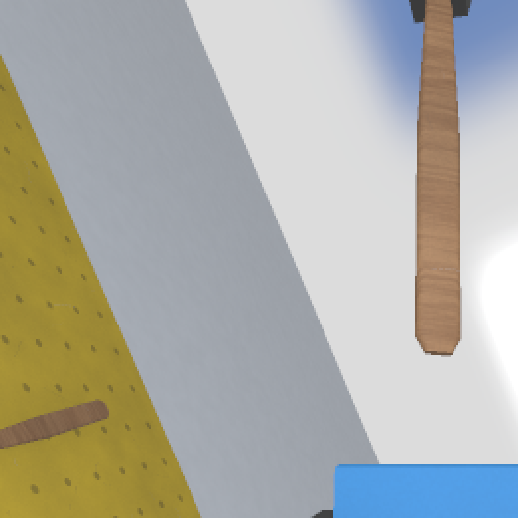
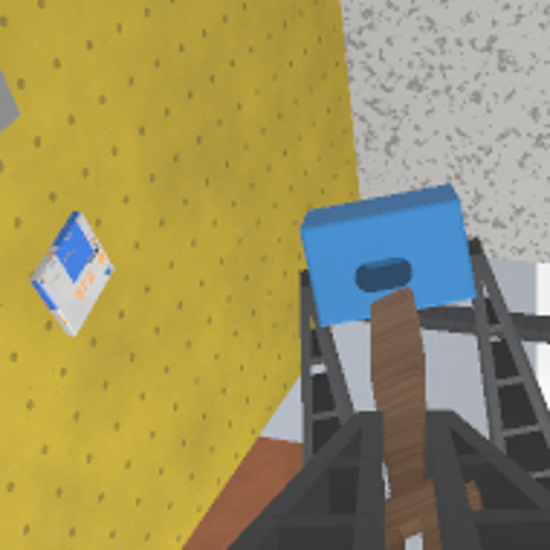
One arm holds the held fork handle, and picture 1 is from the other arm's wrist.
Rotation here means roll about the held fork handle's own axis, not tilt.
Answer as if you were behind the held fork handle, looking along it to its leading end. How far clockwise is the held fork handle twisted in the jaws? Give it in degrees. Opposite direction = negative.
-24.1
